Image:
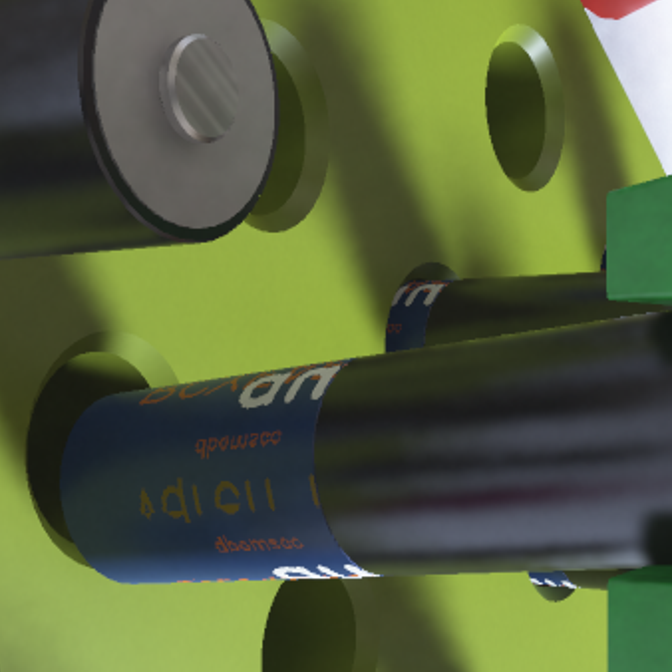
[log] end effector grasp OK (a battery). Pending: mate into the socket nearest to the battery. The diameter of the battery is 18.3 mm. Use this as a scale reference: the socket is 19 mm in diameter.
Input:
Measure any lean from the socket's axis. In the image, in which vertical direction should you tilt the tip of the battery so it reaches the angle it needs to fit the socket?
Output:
Up
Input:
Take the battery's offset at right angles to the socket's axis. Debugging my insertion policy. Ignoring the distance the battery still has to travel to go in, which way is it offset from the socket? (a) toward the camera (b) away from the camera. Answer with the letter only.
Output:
b
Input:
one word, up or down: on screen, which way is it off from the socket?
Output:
down
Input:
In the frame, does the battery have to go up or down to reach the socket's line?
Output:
It has to go up in the frame.
